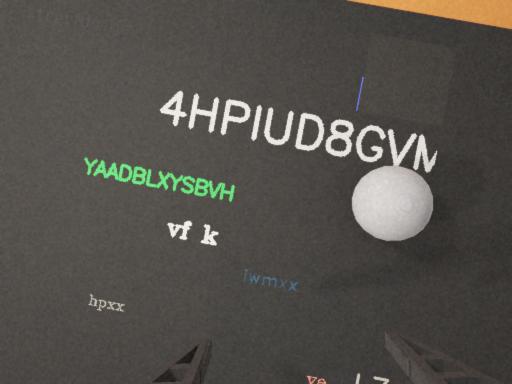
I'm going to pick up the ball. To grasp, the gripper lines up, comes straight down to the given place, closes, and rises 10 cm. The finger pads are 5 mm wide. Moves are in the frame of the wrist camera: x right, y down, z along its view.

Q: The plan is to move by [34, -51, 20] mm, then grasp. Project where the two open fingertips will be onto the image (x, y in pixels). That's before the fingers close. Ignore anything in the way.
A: [296, 203] and [445, 196]

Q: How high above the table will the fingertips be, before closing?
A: 18 mm

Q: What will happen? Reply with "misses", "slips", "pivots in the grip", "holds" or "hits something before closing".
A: holds
